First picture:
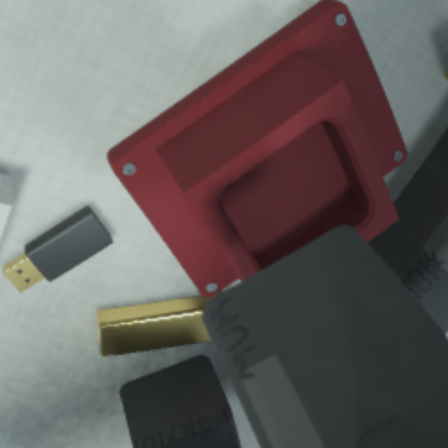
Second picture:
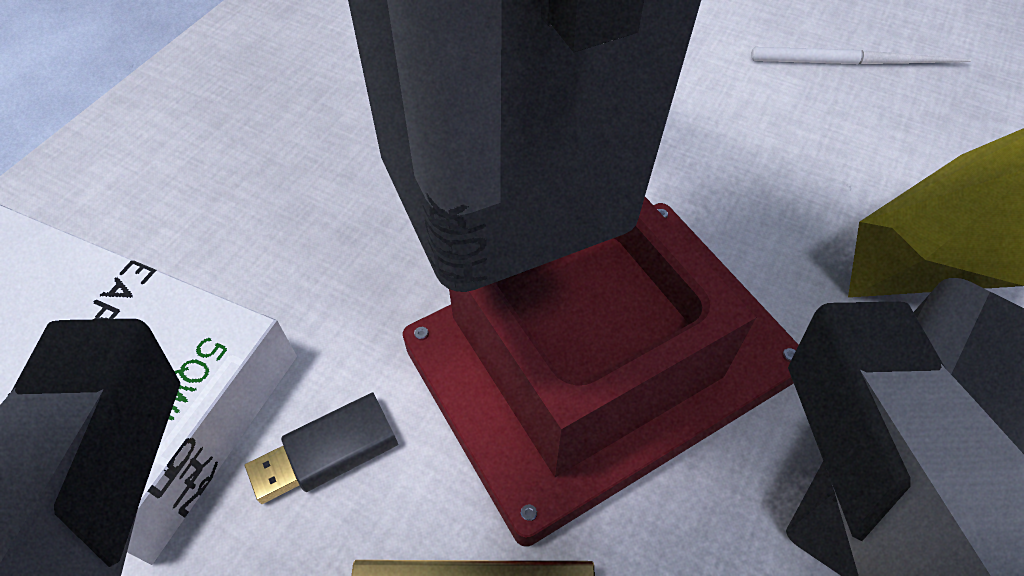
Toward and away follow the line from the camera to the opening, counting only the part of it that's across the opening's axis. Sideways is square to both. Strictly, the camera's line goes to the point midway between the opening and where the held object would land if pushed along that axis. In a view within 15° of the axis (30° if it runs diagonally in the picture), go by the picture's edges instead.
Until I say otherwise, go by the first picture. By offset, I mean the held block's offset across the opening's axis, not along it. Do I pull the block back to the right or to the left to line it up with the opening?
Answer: right
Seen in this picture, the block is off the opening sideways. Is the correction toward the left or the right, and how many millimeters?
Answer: Toward the right, 21.4 mm
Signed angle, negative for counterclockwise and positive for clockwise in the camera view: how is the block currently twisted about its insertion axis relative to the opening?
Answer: 6°
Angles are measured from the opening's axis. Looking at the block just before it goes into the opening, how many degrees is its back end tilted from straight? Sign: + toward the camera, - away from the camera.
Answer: -3°
